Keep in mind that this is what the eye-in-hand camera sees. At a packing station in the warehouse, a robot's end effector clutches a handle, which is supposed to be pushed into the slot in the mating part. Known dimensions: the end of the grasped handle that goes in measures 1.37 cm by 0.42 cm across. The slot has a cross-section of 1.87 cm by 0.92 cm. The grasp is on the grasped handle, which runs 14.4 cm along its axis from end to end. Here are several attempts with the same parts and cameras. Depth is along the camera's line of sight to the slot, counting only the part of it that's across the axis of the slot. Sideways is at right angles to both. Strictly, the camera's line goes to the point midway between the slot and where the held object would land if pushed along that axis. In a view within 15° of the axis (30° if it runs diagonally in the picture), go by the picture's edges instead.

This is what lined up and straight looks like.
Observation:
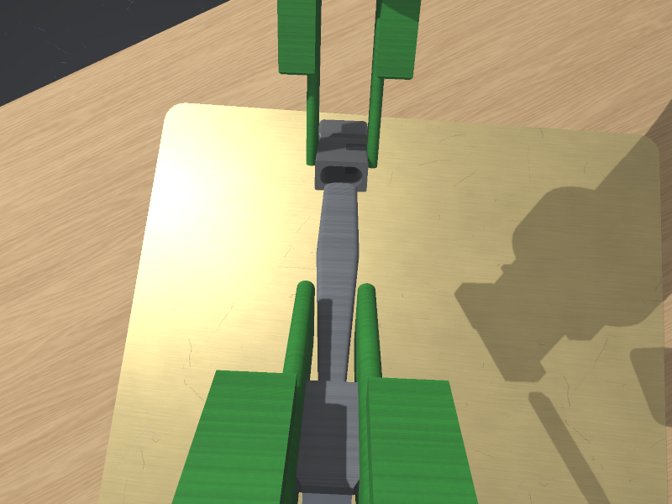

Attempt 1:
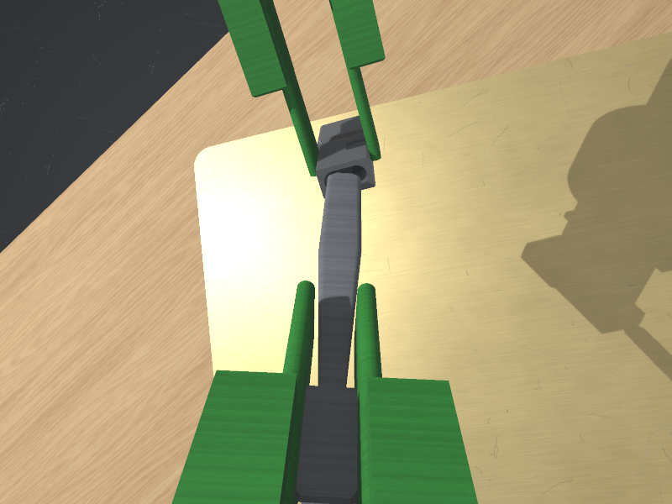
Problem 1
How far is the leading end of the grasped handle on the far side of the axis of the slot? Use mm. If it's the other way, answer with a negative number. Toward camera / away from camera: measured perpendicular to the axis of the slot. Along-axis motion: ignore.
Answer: -2
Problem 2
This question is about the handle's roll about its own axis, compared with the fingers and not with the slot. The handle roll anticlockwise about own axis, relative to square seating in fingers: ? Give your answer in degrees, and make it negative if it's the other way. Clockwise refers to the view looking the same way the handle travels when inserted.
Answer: 0.0
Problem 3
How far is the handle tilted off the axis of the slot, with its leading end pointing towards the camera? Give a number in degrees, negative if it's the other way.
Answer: +2.2
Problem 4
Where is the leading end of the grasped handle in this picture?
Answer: x=344, y=175

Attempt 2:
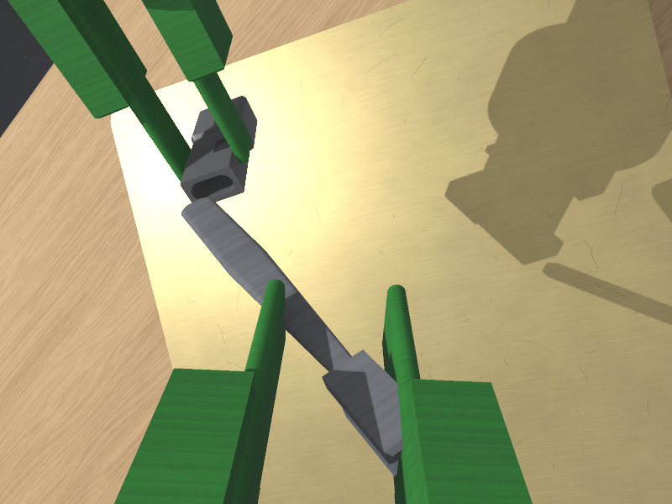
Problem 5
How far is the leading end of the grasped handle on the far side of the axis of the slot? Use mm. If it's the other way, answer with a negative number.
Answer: +4
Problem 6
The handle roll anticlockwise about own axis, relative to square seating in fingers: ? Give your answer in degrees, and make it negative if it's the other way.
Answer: +20.9
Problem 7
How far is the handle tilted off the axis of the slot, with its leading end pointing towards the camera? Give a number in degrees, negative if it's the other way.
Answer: -23.0
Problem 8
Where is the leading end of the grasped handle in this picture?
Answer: x=194, y=204

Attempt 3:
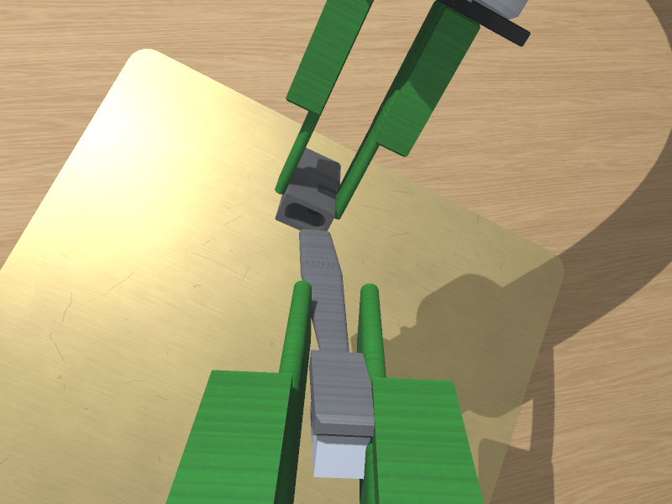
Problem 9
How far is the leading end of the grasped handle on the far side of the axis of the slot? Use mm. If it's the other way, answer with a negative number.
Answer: +6
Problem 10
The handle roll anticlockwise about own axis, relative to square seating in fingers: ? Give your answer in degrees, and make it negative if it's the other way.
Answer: -3.7
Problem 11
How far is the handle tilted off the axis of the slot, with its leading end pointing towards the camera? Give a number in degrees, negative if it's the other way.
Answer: -14.2
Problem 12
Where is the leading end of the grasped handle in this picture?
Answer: x=314, y=232

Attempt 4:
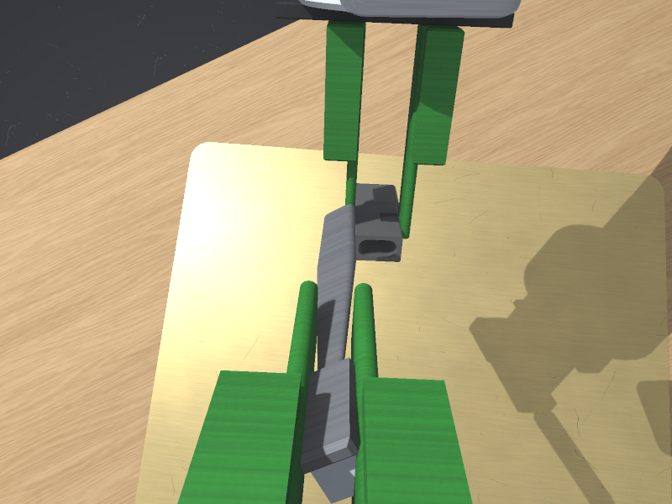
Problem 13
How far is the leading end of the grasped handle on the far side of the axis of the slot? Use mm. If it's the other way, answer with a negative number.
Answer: -27
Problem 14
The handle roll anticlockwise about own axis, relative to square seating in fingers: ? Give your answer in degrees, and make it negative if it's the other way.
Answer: +28.7
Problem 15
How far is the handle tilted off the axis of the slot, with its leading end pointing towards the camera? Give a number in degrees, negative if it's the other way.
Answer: -7.2
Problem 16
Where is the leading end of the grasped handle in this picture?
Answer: x=339, y=211

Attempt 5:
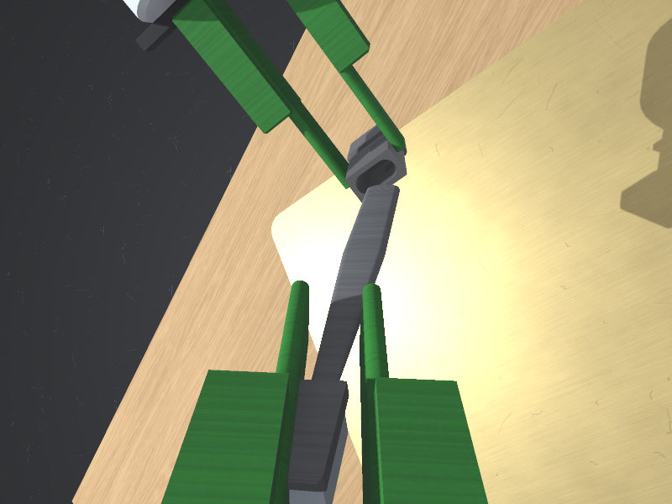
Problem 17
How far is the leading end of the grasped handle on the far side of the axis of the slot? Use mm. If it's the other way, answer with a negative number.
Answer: +4
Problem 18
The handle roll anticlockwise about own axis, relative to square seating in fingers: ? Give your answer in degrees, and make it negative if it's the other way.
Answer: +9.9
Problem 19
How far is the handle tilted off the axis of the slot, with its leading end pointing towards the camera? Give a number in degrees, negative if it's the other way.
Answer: +4.1
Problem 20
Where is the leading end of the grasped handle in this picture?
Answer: x=384, y=187

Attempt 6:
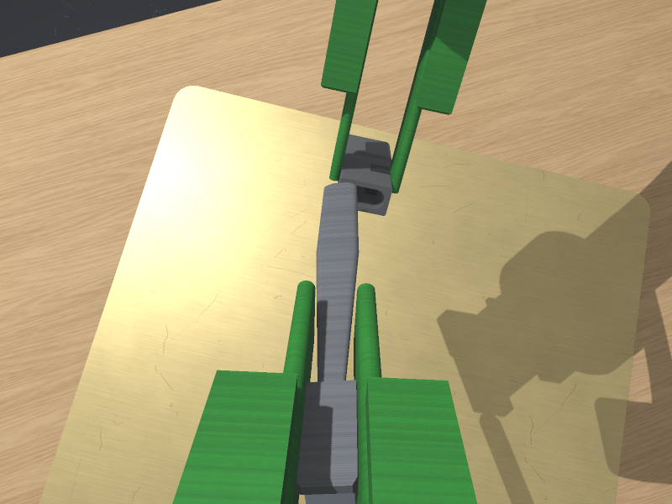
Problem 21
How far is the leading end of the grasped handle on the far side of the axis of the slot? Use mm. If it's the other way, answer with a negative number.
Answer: -8
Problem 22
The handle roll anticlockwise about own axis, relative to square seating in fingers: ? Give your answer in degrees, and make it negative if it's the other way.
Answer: +7.0
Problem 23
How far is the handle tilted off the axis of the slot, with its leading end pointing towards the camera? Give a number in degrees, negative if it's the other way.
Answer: +0.2
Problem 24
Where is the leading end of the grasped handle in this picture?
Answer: x=340, y=185

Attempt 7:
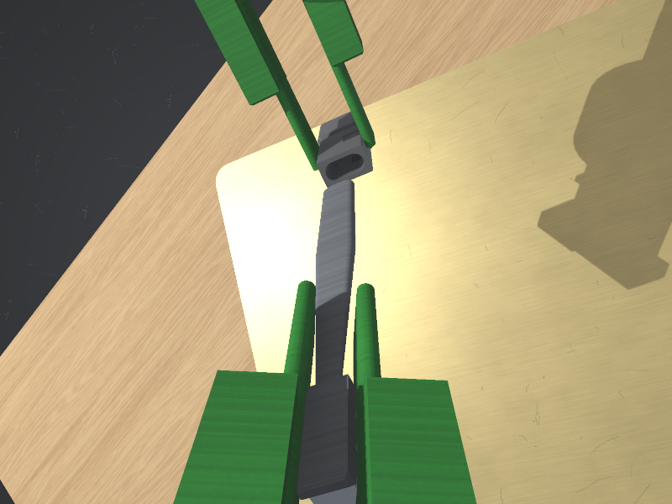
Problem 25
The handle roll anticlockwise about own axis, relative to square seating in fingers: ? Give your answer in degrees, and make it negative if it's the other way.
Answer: +26.5
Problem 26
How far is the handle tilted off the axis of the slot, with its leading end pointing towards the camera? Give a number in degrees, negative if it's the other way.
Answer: 0.0
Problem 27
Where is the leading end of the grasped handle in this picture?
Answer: x=339, y=185
